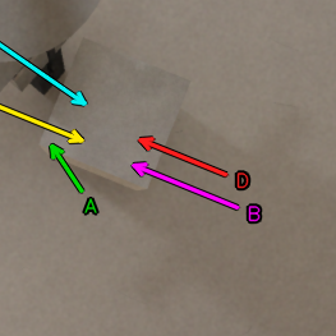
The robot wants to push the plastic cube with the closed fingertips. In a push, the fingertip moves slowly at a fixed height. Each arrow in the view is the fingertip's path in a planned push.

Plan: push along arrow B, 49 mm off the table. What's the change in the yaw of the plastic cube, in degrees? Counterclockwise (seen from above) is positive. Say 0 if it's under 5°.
-20
